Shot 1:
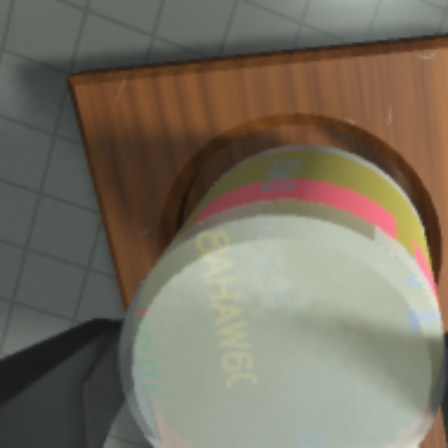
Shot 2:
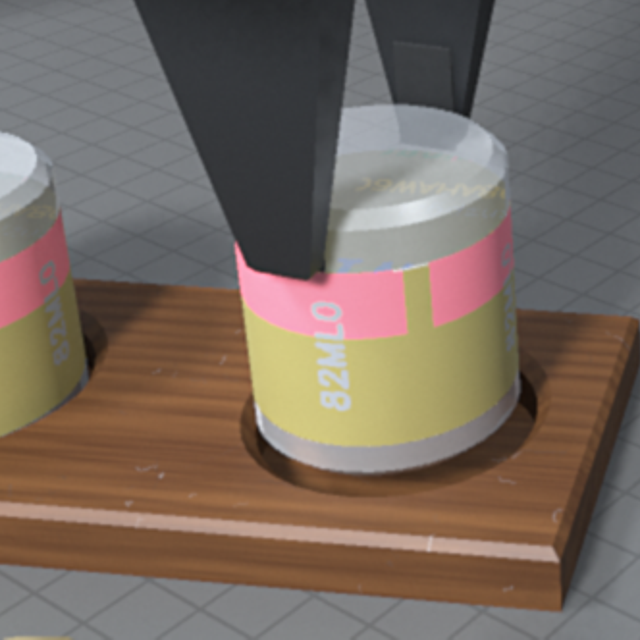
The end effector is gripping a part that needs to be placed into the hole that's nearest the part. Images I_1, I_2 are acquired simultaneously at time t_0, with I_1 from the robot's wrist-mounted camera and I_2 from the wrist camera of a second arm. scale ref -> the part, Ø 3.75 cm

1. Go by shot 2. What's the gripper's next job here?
It's lined up and straight, so push it straight in.
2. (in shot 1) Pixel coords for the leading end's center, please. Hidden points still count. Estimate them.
(310, 257)
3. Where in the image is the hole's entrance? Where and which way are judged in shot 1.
(302, 254)
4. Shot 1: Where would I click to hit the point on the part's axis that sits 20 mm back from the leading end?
(299, 306)
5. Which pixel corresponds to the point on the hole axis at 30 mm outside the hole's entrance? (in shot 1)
(284, 332)
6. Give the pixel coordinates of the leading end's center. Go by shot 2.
(391, 406)
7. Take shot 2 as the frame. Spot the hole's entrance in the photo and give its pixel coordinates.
(398, 403)
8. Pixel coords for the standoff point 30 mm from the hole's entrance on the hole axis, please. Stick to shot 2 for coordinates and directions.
(383, 222)
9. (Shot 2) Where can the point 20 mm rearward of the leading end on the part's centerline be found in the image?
(380, 286)
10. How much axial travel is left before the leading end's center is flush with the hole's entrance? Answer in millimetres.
0.2 mm
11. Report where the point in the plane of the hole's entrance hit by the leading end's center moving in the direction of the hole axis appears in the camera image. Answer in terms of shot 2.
(391, 407)
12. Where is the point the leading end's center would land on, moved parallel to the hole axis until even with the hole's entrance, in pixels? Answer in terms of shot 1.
(310, 257)
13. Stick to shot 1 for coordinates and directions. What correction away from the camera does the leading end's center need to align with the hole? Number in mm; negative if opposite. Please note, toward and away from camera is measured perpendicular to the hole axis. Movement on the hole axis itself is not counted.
-0.3
